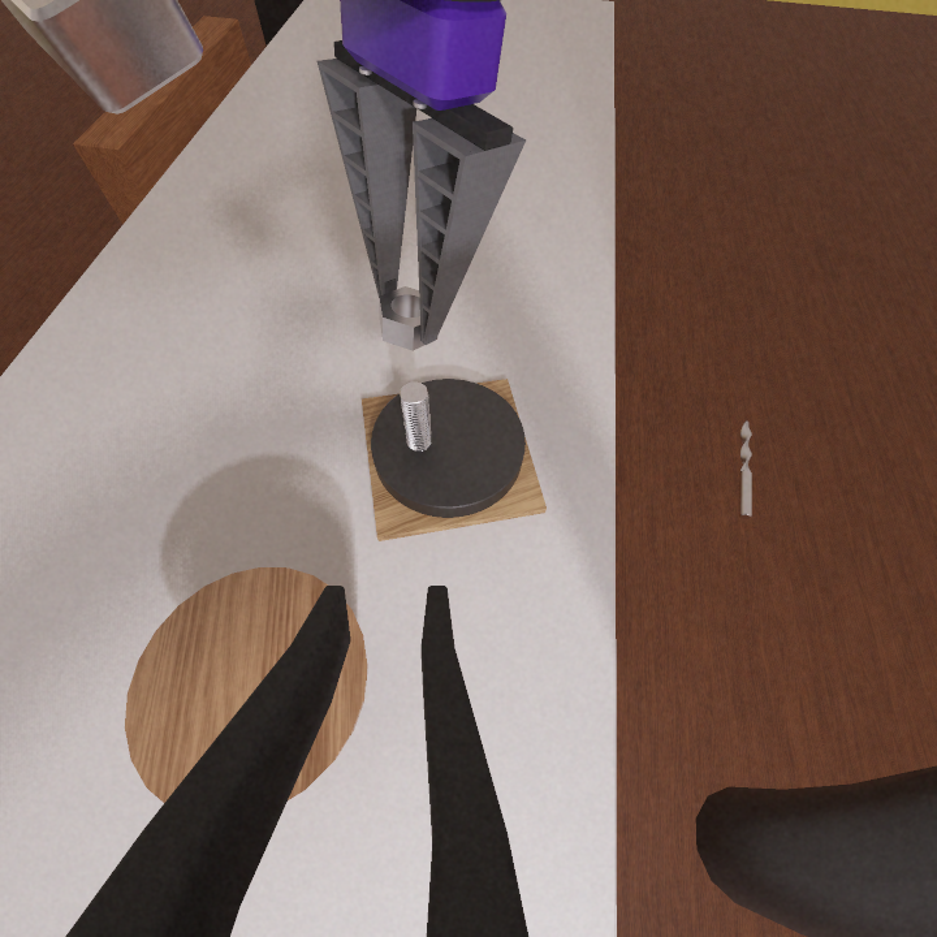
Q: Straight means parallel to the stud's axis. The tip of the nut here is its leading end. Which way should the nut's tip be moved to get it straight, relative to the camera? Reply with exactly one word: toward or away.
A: away
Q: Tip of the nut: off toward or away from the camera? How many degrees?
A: Toward, 4.6°
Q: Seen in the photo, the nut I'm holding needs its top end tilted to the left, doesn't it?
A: Yes
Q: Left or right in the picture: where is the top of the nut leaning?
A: Right
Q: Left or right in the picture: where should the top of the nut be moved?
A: Left
